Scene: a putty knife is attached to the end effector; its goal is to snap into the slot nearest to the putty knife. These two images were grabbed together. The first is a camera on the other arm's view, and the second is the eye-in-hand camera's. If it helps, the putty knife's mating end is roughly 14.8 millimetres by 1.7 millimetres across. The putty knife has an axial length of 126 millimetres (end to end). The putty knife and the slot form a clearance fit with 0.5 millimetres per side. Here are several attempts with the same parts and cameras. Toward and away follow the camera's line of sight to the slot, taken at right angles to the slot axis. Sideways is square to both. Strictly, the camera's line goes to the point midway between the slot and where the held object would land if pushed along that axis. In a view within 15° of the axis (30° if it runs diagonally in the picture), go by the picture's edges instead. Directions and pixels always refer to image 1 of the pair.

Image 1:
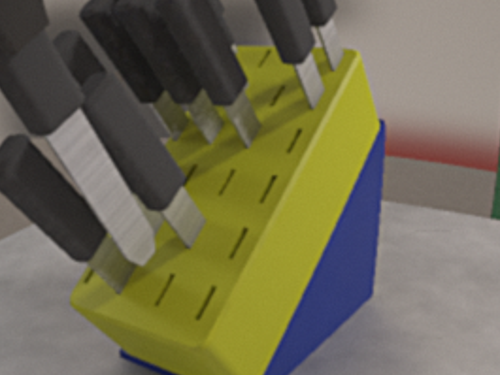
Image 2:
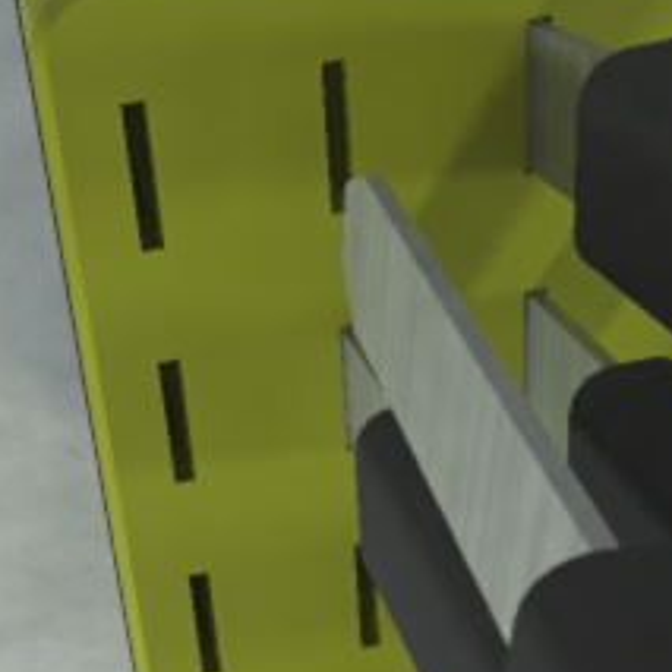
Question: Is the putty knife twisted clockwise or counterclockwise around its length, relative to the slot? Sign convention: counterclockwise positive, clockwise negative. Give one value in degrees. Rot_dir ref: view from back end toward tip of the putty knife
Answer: -5
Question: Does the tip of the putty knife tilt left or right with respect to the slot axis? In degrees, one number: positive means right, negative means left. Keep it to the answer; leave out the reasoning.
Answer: -7
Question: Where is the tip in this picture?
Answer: (148,258)
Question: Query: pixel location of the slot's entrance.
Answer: (164,289)

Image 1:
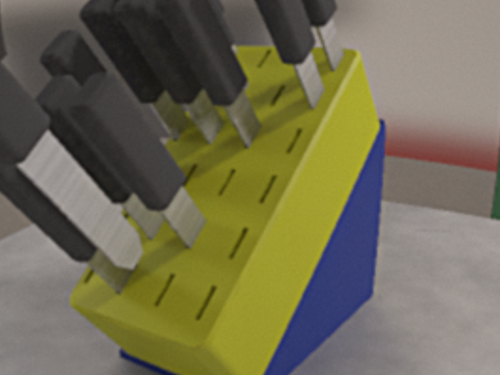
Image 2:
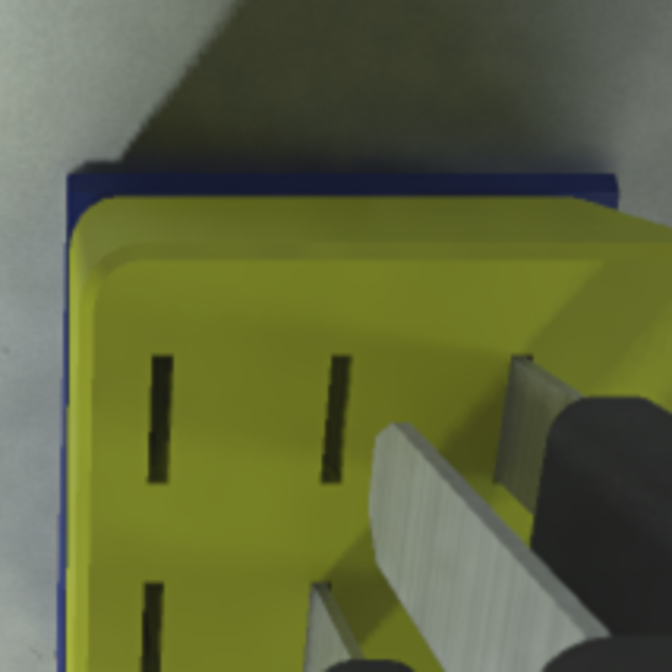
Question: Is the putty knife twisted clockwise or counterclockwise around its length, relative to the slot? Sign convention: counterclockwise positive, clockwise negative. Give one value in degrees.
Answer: 0
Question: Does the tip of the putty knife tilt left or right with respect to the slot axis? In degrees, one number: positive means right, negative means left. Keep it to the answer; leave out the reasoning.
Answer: 0
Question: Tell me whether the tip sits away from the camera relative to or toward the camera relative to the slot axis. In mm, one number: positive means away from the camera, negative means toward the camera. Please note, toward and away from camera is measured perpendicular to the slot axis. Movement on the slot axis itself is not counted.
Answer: 0.0
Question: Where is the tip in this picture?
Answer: (137,260)
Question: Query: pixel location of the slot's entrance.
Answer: (164,289)
